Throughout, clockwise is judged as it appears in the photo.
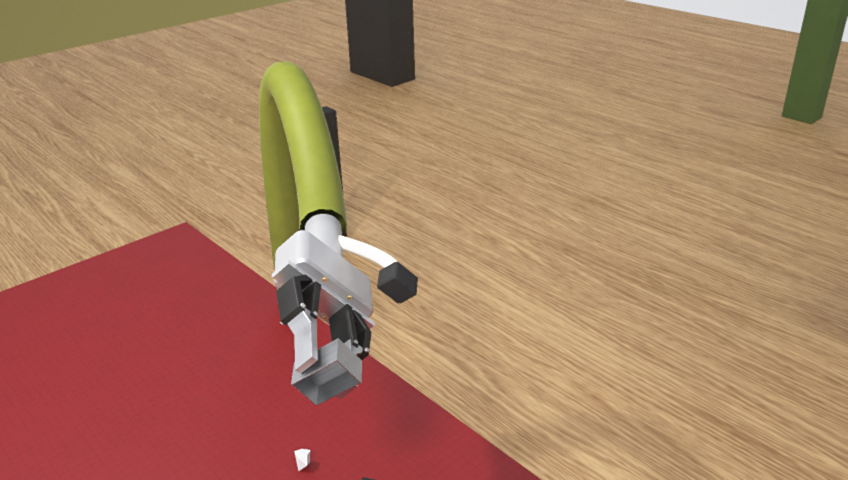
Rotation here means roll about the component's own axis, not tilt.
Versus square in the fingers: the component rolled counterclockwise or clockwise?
Clockwise
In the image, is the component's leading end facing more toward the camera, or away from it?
Toward
